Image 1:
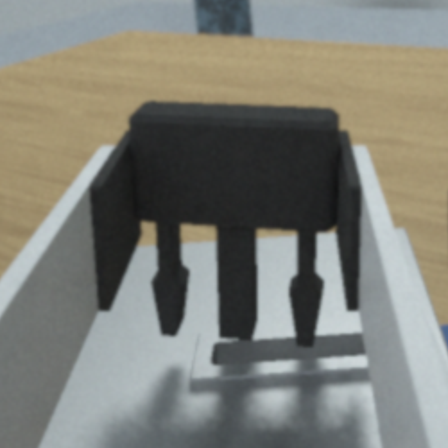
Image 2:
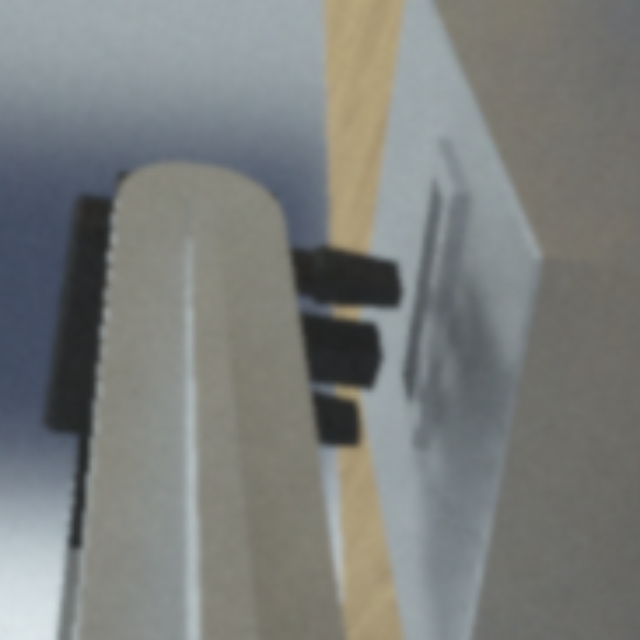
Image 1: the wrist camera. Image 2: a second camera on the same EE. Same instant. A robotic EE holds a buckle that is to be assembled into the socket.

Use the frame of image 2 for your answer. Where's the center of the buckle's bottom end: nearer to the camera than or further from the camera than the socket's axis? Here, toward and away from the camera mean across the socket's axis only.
Further
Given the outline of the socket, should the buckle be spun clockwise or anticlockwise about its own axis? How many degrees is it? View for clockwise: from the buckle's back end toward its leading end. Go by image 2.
Anticlockwise, 7 degrees
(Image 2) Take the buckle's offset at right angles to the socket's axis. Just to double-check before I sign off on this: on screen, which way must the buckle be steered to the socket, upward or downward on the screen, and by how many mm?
Upward, 7.9 mm
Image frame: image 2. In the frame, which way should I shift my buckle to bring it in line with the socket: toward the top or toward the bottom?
top
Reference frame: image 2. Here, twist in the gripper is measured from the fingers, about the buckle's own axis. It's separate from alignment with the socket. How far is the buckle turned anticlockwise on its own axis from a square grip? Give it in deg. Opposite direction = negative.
-7
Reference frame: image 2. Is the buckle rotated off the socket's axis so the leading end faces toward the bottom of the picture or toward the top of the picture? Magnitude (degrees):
Down, 3 degrees
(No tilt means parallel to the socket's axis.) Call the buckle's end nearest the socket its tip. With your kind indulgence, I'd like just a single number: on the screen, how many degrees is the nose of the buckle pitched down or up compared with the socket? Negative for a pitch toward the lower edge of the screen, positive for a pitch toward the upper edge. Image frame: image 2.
-3°
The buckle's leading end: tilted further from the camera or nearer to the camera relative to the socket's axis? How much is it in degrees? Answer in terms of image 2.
Further, 3 degrees
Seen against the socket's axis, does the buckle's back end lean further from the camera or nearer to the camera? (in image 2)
Nearer
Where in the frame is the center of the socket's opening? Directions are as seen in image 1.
(296,348)
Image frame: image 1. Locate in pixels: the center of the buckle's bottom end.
(238,330)
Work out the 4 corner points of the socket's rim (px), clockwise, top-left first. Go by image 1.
(213,342), (379,331), (384,354), (209,365)
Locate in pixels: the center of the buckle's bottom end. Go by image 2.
(377,356)
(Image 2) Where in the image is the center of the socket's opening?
(421,292)
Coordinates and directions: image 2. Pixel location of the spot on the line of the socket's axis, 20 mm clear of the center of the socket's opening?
(259,281)
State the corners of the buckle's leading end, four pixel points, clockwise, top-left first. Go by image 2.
(397,259), (404,293), (358,450), (353,413)
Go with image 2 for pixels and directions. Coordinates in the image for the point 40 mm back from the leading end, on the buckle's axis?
(61,314)
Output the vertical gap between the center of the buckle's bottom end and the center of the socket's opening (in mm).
4.3 mm
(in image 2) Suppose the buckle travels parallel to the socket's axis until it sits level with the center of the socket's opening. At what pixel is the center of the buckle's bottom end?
(411,359)
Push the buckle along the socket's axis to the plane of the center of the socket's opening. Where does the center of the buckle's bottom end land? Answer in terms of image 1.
(241,352)
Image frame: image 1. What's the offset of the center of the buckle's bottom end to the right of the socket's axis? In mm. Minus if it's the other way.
-9.8
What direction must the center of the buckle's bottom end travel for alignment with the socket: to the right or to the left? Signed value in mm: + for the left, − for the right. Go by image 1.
-9.8
